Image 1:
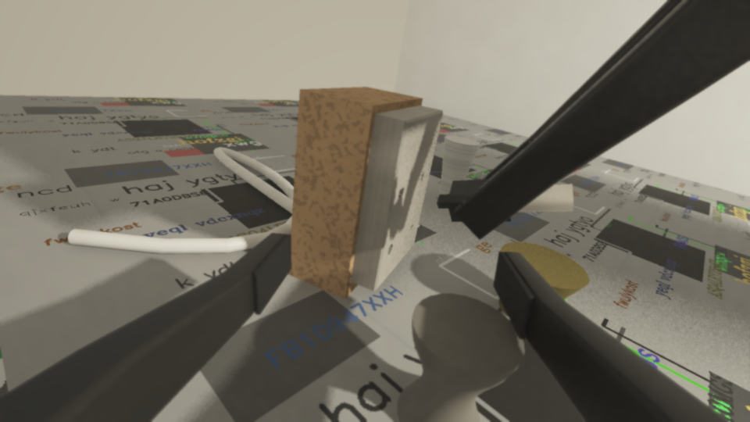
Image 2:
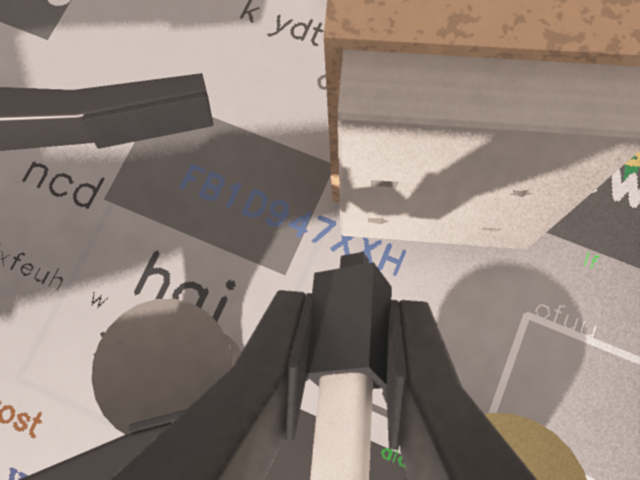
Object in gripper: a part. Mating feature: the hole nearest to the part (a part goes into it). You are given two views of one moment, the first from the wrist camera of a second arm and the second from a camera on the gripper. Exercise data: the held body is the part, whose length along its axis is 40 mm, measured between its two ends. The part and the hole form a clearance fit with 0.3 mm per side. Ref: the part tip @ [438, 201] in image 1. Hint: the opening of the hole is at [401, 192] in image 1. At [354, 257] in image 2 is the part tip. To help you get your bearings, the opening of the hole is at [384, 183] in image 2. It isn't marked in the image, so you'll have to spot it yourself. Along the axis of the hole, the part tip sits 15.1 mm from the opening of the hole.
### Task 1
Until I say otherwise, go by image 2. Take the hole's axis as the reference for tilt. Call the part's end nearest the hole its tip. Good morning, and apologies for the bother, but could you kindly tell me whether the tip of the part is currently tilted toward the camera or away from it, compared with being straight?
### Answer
Away
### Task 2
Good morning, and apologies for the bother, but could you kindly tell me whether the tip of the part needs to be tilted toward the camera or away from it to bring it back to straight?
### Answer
Toward
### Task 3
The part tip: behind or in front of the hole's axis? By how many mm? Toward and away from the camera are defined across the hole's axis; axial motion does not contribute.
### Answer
3 mm in front
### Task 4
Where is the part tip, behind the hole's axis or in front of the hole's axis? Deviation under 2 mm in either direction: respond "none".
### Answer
In front
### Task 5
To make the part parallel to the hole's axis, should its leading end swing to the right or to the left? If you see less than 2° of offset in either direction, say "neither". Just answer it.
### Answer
neither
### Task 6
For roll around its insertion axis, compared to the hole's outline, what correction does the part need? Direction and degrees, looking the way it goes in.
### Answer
Clockwise 25°
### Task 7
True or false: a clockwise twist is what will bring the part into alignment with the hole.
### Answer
True
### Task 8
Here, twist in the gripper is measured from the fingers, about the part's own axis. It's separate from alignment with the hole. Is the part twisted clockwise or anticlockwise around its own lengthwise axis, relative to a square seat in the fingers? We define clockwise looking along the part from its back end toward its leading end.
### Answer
Anticlockwise
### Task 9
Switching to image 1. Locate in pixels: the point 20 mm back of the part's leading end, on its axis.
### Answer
[500, 199]
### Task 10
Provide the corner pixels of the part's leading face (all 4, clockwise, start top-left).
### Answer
[439, 194], [440, 199], [438, 208], [436, 203]
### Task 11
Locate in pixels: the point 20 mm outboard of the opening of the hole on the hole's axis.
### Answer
[453, 208]
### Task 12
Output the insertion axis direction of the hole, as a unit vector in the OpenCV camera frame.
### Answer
[-0.90, -0.30, 0.33]
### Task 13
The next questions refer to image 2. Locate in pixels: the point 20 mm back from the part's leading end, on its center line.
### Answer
[347, 361]
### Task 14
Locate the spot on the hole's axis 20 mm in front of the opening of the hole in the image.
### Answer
[377, 288]
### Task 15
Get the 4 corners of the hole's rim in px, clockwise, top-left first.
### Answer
[370, 179], [398, 181], [397, 187], [370, 185]
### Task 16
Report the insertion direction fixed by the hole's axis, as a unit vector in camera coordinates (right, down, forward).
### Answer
[0.09, -0.96, 0.25]
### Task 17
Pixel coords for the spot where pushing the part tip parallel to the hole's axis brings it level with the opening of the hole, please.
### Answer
[360, 177]
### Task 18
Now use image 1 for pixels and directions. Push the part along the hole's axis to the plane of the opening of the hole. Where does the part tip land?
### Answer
[398, 189]
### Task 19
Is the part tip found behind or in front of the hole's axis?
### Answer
In front
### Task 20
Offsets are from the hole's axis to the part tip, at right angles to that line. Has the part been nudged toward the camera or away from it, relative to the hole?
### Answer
Toward it
